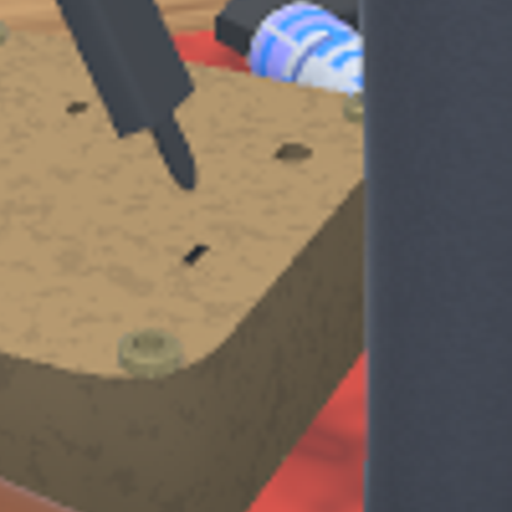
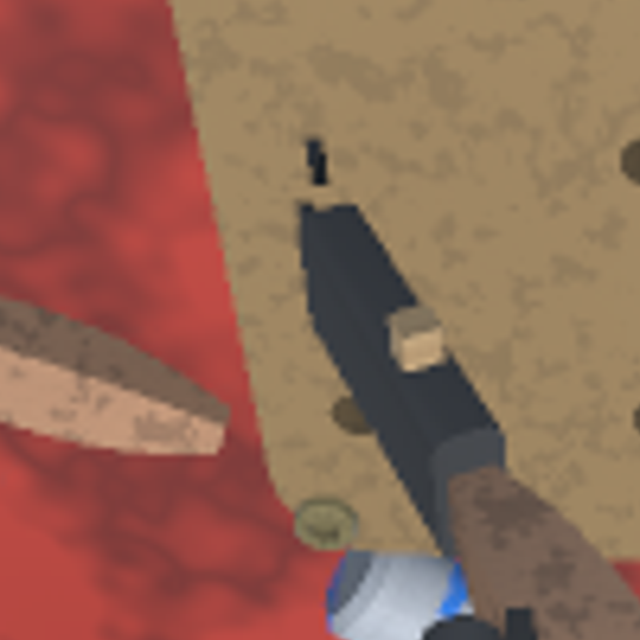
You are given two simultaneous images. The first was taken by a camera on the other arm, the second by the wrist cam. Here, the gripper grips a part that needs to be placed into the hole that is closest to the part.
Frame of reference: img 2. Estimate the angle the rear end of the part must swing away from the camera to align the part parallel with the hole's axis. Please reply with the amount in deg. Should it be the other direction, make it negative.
10
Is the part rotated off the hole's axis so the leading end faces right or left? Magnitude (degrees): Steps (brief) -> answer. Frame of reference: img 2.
Leading end at (299, 209)
50 mm back along its center line: (523, 581)
If it were straight, that would be at (187, 630)
The difference has a component of 309.5 px right
At about 14.15 px/mm, that's 309.5 / 14.15 = 21.9 mm
Its rear end leans asin(21.9 / 50) = 26° that way, so its leading end points left
Answer: Left, 26°
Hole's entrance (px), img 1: (195, 254)
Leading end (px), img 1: (192, 189)
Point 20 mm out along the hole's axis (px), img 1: (197, 96)
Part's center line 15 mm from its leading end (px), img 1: (138, 71)
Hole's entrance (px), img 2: (317, 161)
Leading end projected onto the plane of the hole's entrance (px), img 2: (314, 151)
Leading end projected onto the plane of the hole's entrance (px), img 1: (191, 258)
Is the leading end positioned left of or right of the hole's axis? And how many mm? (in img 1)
Left, 0.4 mm
